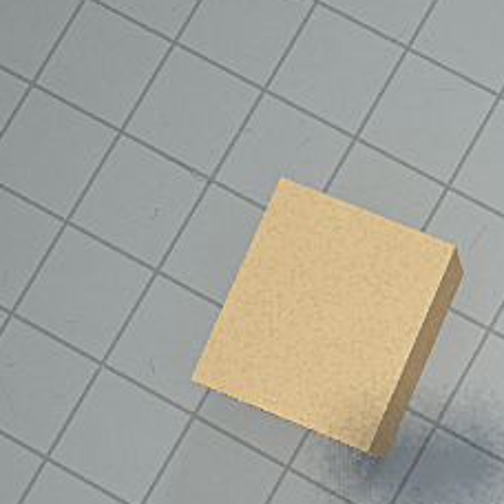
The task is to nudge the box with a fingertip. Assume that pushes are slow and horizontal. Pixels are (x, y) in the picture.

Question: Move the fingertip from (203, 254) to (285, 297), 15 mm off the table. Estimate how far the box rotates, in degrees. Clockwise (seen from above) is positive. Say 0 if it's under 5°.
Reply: 0
